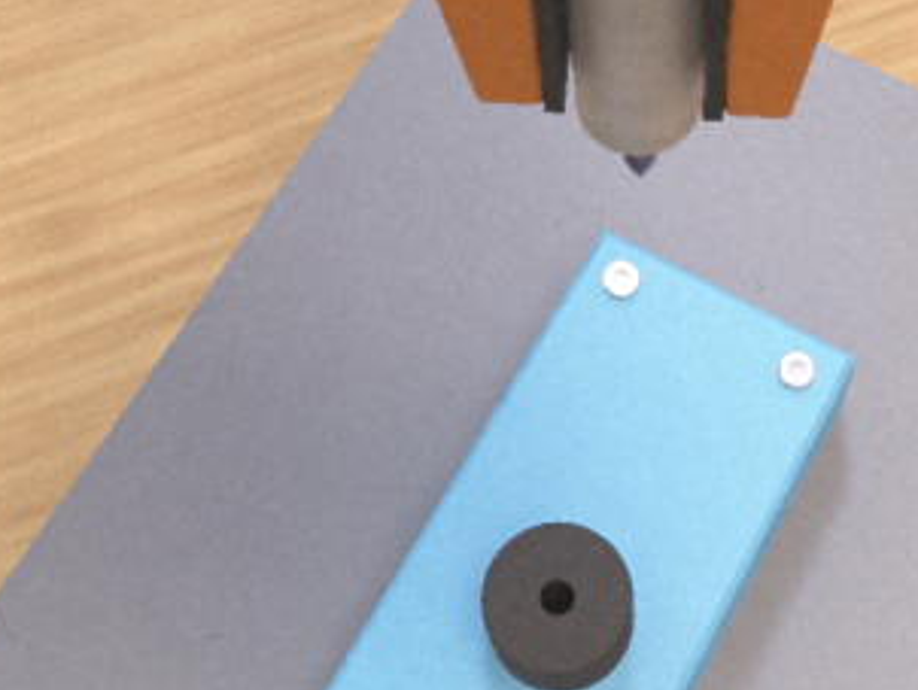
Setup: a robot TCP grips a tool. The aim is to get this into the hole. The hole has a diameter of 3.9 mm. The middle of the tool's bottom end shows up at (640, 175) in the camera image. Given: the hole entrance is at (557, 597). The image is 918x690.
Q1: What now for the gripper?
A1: Shift the tool 11.9 mm to the left and 23.5 mm toward the viewer. Then slide it straight in.
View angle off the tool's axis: 24°
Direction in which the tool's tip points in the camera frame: [0.01, 0.47, 0.88]
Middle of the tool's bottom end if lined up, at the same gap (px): (525, 448)
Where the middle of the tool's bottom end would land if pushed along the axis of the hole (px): (643, 379)
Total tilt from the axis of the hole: 0°
